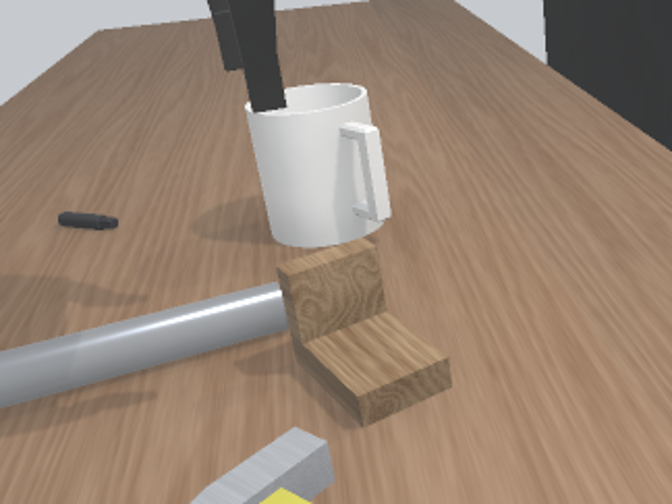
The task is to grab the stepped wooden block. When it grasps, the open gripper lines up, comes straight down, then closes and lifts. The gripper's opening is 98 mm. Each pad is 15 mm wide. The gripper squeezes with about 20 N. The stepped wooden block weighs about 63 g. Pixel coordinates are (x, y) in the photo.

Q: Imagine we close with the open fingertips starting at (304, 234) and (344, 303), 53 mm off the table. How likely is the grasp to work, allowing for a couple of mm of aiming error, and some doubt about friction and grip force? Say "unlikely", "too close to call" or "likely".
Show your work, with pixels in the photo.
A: Way in: clear.
The fingers overlap it by 5 mm from their tips.
Width at the pads: 19 mm
Once gripped, the pads press on it head-on.
Weight: about 63 g
Center of mass: (357, 336), 22 mm horizontally from the middle of where it's gripped
The pads can hold that.
Answer: likely
